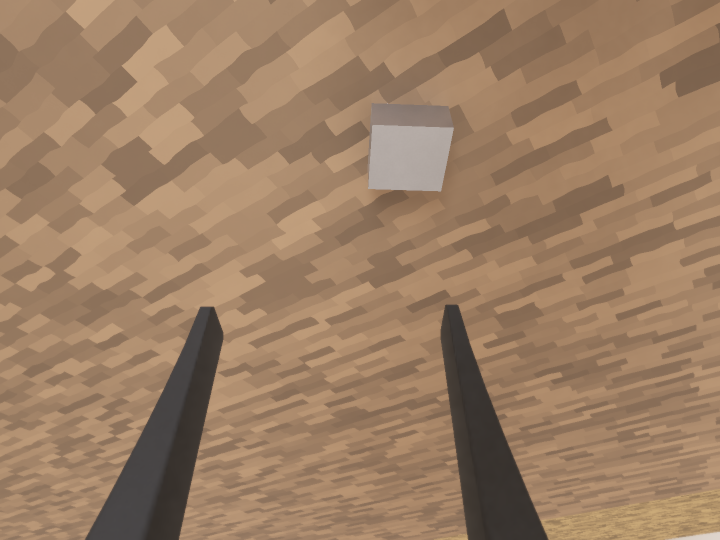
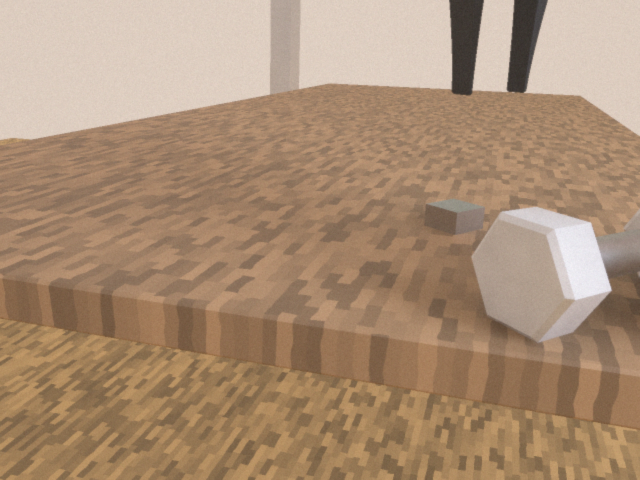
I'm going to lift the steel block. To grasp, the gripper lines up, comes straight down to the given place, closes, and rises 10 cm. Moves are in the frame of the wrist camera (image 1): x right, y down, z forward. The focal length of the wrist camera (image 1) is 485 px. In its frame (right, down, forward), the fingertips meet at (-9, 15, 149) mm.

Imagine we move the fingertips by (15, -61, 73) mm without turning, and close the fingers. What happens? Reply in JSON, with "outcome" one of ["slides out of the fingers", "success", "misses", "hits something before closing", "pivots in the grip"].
{"outcome": "success"}

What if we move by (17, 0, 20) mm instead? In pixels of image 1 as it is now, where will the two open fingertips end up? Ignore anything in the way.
(284, 314) and (482, 312)

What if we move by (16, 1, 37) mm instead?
(288, 313) and (468, 312)

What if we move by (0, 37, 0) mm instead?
(218, 438) and (442, 437)

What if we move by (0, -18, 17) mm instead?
(233, 263) and (434, 261)
